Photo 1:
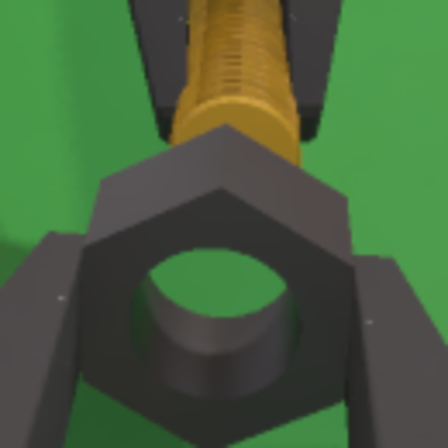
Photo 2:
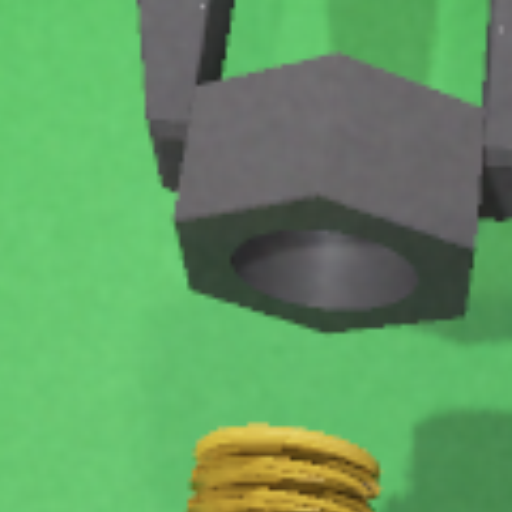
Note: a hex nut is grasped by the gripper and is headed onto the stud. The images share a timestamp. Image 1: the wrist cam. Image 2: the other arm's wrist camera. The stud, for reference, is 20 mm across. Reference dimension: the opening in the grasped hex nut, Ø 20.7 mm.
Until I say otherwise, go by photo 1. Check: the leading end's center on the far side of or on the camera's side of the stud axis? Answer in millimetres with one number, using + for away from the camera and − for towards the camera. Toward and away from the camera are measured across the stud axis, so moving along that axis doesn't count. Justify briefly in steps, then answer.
Photo 1: leading end at [220, 249], stud at [235, 158]
Photo 2: leading end at [323, 271], stud at [288, 455]
Let g be the gap along the axis, d the offset away from photo 1's camera, and s the offset to the right in photo 1
s ≈ -1.4 mm
In photo 1 it looks 11.9 mm out along the axis: 0.46 g + 0.89 d + 0.01 s = 11.9
In photo 2 it looks 20.4 mm out along the axis: 0.95 g - 0.3 d - 0.02 s = 20.4
Solving: g = 22.1 mm, d = 2.0 mm
Answer: 2.0
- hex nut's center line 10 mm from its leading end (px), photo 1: [216, 292]
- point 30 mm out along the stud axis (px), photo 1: [230, 269]
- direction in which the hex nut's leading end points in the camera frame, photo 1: [0.09, -0.28, 0.96]
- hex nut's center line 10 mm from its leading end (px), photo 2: [333, 191]
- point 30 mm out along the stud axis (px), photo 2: [317, 198]
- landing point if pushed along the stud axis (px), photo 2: [302, 463]
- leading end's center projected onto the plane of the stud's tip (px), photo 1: [224, 170]
